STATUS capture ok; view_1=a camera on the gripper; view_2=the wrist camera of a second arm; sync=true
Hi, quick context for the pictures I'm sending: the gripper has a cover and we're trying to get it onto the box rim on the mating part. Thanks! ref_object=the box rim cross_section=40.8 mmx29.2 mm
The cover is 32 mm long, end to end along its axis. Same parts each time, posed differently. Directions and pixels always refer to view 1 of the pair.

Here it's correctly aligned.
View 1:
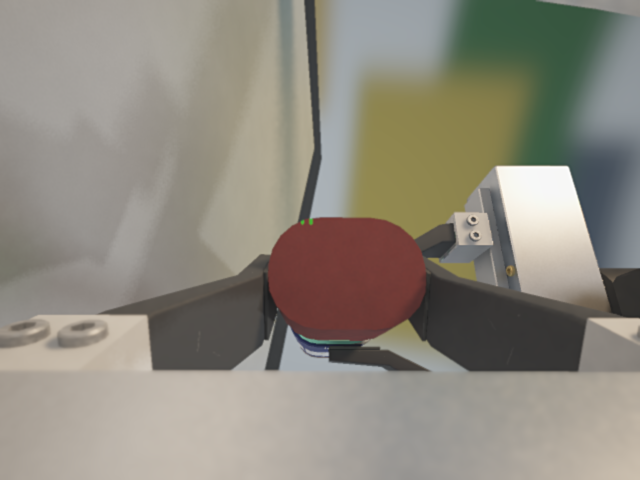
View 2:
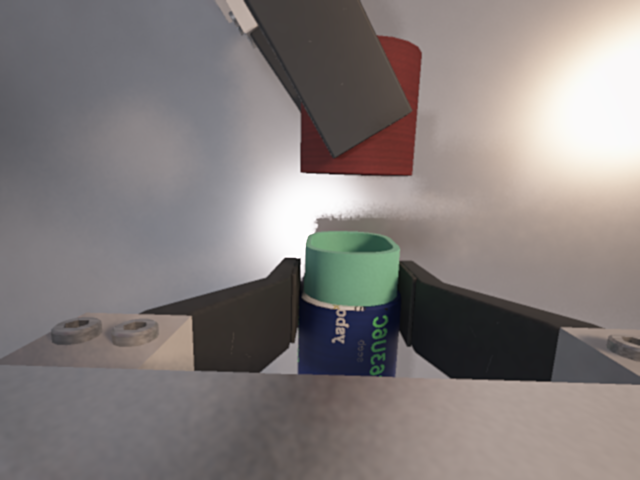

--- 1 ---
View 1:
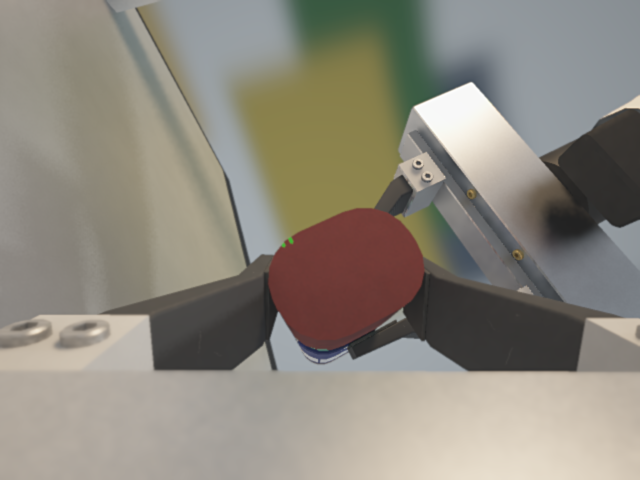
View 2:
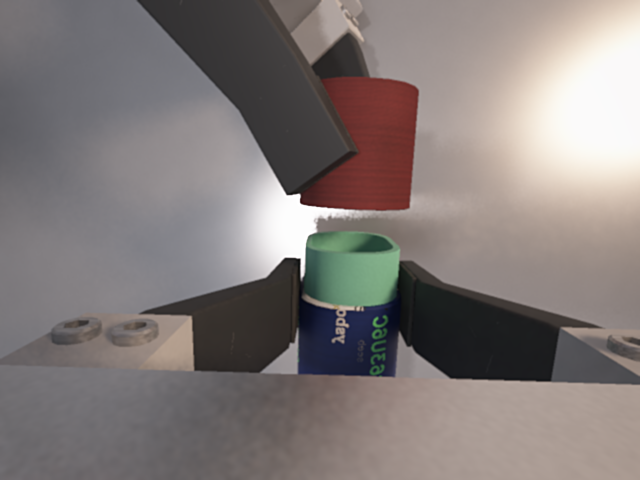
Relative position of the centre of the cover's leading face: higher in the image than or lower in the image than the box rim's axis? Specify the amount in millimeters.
0.0 mm
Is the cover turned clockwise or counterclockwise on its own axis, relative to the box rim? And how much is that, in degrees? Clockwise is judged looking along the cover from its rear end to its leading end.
0°
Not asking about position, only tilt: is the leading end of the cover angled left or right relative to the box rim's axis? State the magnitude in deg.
0°

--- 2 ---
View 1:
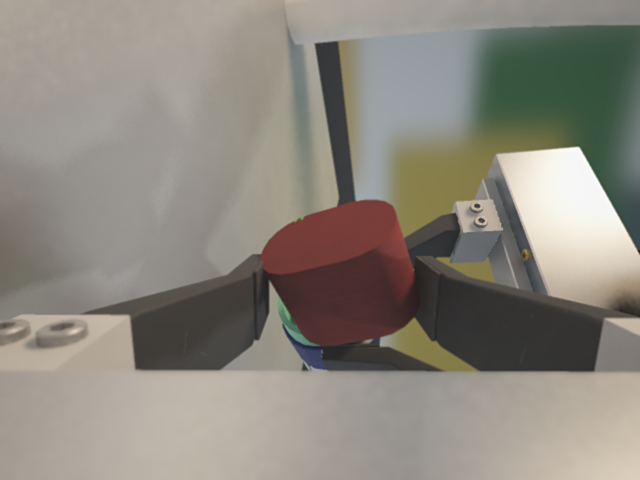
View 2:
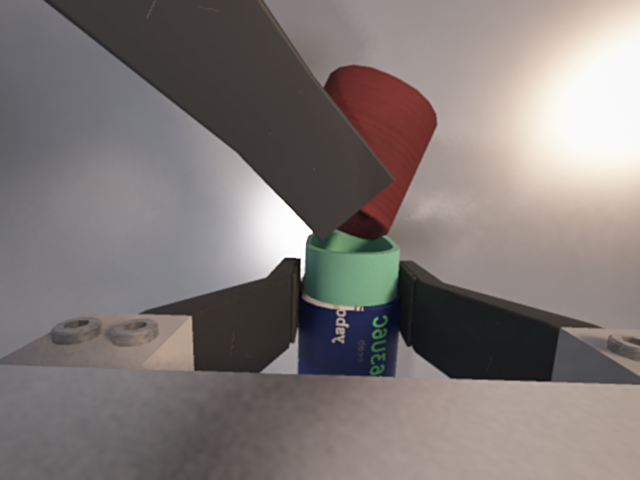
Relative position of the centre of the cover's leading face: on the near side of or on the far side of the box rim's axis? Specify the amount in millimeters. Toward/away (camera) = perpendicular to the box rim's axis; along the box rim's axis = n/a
Near side, 8.7 mm
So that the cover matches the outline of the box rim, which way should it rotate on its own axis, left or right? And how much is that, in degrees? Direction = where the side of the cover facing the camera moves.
0°
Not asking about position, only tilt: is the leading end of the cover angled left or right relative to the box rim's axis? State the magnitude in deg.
Right, 13°

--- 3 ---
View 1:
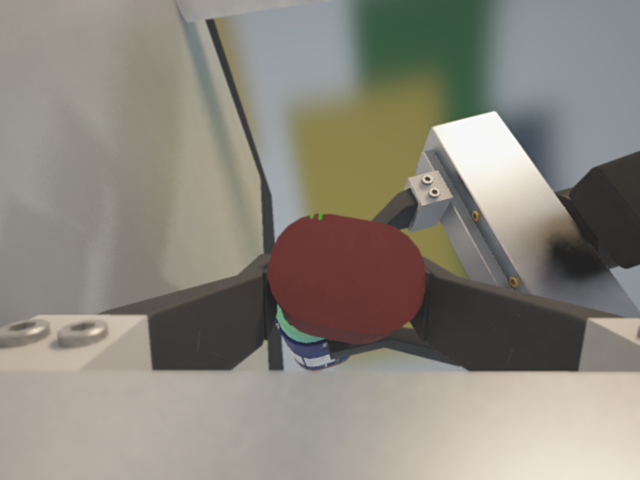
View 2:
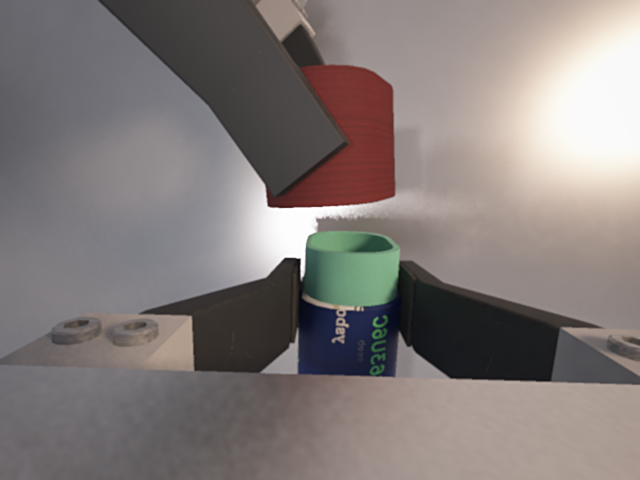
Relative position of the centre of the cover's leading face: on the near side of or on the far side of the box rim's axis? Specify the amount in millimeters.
Near side, 3.7 mm
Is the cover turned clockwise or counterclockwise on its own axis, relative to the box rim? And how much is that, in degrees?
Clockwise, 27°
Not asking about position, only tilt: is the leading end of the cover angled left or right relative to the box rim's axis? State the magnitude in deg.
Left, 2°

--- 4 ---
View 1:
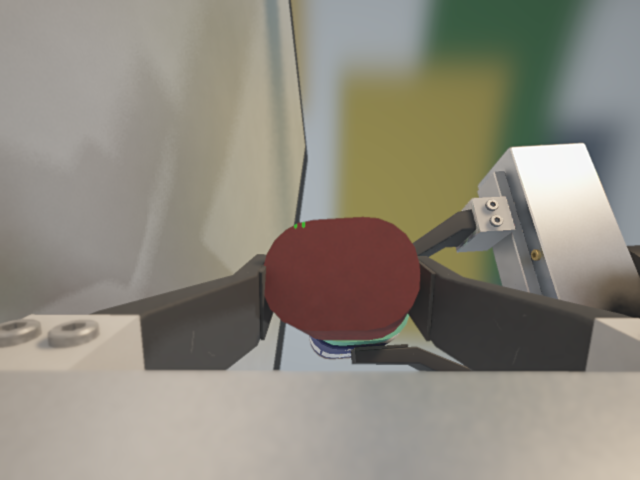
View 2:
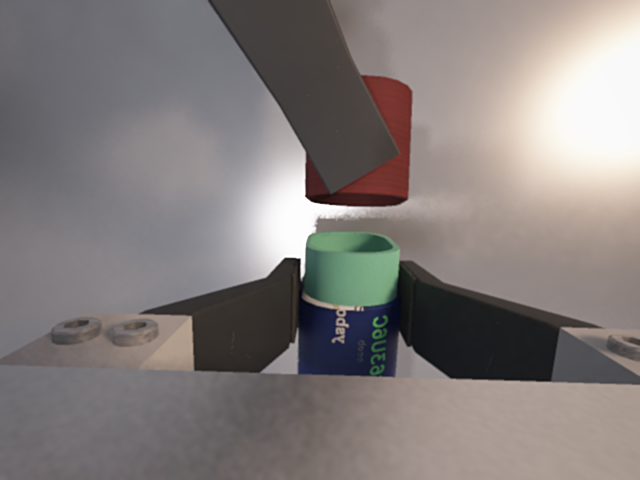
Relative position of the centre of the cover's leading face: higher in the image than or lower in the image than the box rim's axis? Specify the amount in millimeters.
Higher, 1.1 mm
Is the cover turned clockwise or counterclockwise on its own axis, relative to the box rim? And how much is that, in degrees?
Clockwise, 4°
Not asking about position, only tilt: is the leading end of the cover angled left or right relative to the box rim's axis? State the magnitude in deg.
Right, 9°

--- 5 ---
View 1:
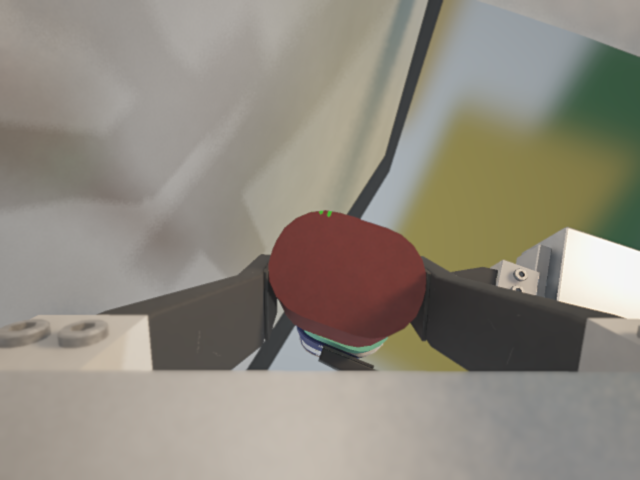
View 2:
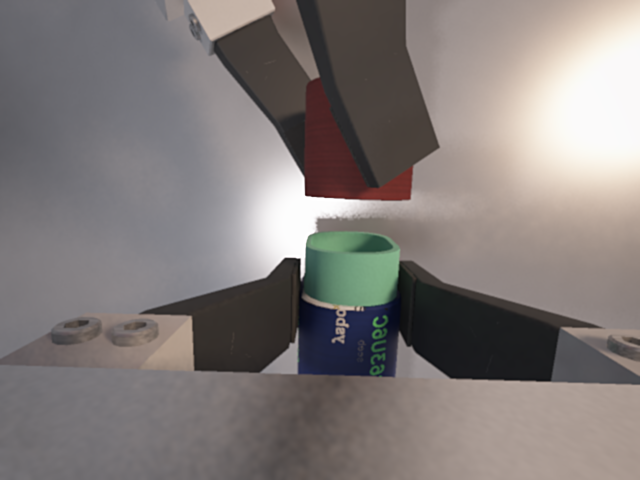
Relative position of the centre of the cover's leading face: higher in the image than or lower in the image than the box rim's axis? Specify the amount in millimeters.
Higher, 2.3 mm
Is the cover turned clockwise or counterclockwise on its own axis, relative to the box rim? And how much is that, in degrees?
Counterclockwise, 2°
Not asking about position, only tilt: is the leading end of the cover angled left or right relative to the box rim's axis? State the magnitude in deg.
Right, 1°
